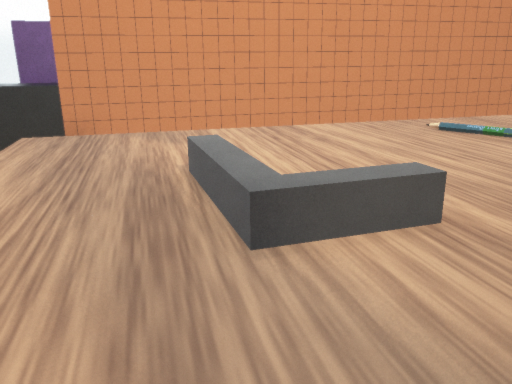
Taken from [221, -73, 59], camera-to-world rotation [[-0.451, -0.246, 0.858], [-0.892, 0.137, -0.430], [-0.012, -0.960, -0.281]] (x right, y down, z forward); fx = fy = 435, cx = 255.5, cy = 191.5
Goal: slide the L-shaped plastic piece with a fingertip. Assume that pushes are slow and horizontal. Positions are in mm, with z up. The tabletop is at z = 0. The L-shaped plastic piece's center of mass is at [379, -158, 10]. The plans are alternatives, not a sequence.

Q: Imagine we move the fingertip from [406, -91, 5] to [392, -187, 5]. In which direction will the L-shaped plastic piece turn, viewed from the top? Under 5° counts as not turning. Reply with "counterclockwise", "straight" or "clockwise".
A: clockwise

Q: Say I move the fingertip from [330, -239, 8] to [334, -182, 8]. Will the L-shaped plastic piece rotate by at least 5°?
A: Yes

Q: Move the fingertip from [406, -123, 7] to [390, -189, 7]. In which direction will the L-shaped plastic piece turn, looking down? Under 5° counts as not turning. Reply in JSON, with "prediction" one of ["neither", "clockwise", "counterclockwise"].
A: {"prediction": "clockwise"}

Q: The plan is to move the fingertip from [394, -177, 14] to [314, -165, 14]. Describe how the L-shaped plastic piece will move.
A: It slides, and turns clockwise by about 15° (seen from above).

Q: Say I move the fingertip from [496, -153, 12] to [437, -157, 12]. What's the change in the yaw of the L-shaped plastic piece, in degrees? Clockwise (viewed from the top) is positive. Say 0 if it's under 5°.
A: 0

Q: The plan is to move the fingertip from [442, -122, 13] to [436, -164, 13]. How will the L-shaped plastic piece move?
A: It slides, and turns clockwise by about 15° (seen from above).

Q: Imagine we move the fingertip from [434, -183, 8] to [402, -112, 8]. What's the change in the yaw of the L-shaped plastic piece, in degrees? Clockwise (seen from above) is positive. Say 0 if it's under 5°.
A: -42

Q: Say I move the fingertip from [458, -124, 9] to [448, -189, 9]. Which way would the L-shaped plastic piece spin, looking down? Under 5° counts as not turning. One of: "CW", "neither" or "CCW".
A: CW
